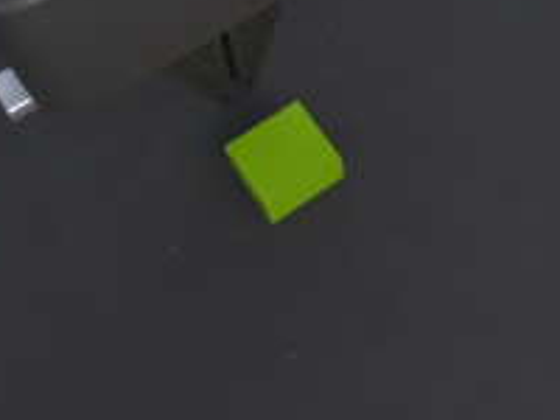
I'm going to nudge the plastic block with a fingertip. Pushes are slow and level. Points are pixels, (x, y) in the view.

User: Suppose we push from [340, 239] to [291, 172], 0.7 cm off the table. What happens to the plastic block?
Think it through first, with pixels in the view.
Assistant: In the view, it goes mostly up.
The center of mass is at [284, 161].
The push's line passes through the center of mass.
Pushing up, through the center of mass, slides it with almost no turn.
Answer: It slides along with almost no turn.
